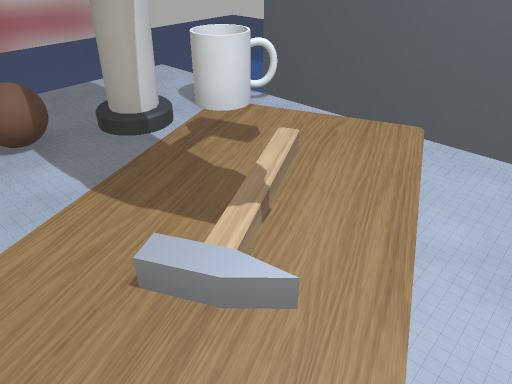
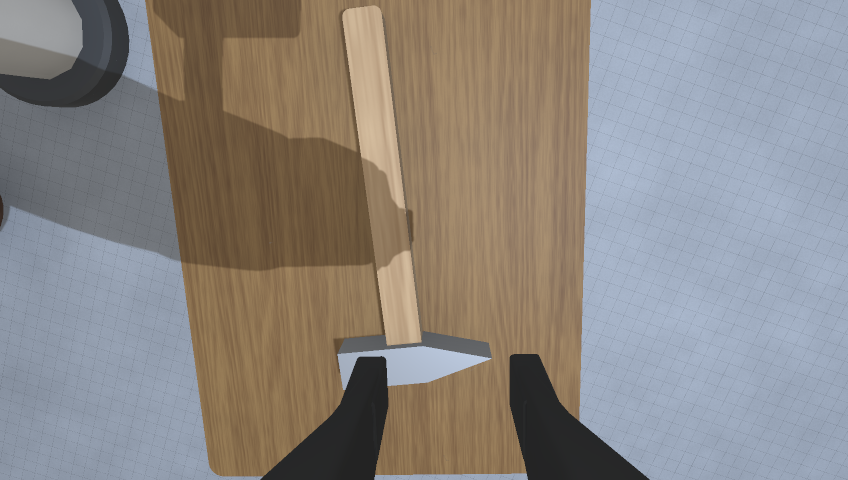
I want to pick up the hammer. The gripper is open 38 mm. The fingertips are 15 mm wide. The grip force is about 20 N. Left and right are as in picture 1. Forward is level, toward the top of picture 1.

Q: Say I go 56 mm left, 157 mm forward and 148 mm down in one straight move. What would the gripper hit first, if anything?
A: Nothing
